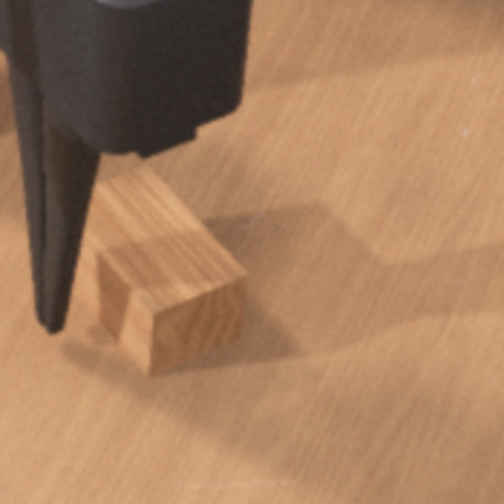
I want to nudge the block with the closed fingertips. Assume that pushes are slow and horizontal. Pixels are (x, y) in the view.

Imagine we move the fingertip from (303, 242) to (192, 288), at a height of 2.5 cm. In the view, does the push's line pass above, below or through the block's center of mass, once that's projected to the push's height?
Below it

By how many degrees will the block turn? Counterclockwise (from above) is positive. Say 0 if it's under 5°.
-24
